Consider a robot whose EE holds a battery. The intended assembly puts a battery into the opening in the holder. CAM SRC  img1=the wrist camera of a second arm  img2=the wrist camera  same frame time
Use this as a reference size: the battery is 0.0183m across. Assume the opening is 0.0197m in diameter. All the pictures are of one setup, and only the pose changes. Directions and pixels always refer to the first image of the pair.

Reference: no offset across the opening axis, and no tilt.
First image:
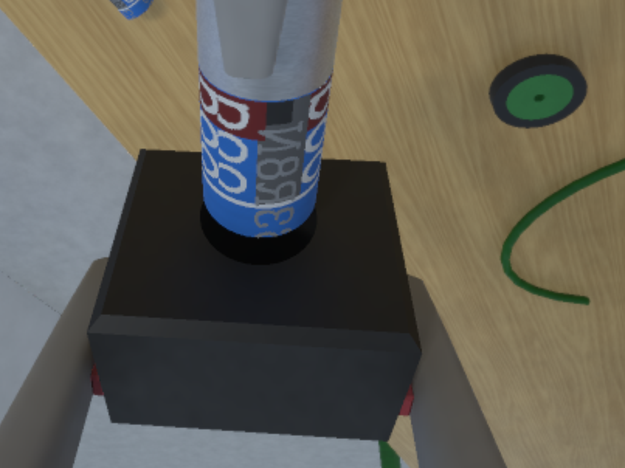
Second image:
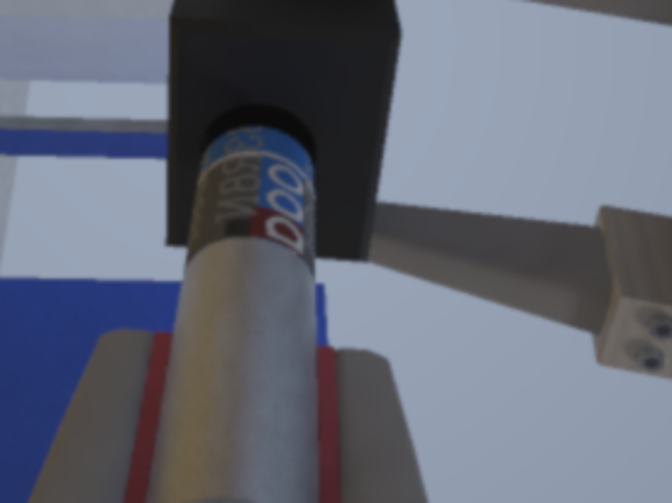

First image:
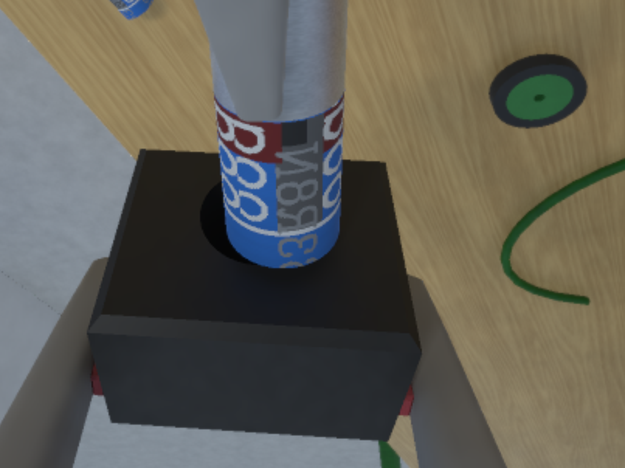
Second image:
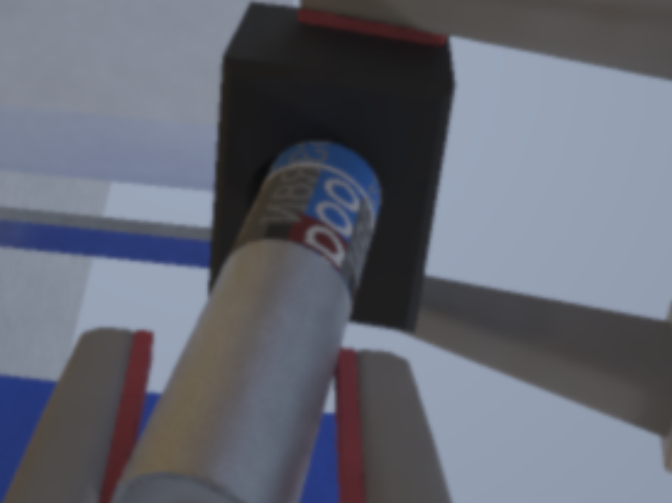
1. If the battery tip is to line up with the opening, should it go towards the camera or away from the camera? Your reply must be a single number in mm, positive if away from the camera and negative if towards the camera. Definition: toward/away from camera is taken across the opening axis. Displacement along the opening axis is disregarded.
2.9
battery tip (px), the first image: (282, 225)
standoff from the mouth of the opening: 1.3 mm

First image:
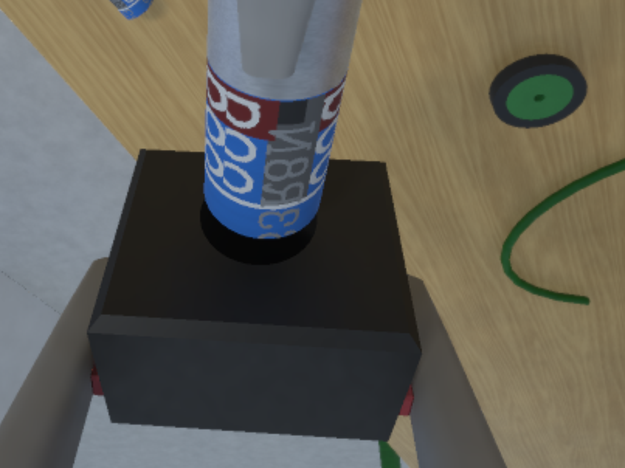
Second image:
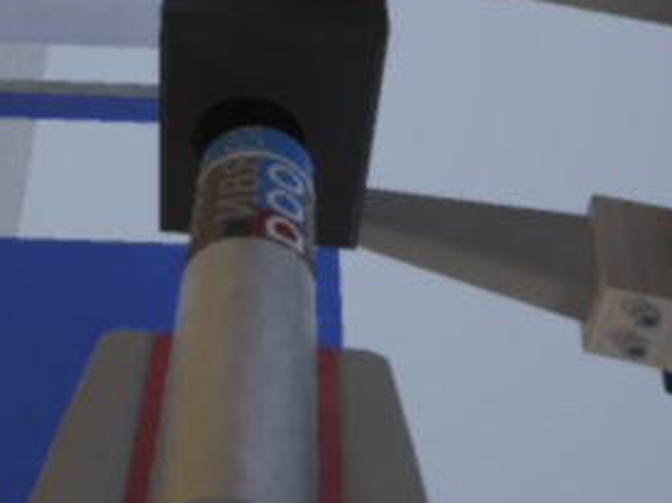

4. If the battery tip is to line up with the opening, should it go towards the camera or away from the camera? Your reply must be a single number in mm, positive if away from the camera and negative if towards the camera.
1.9
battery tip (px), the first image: (262, 191)
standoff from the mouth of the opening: 8.0 mm
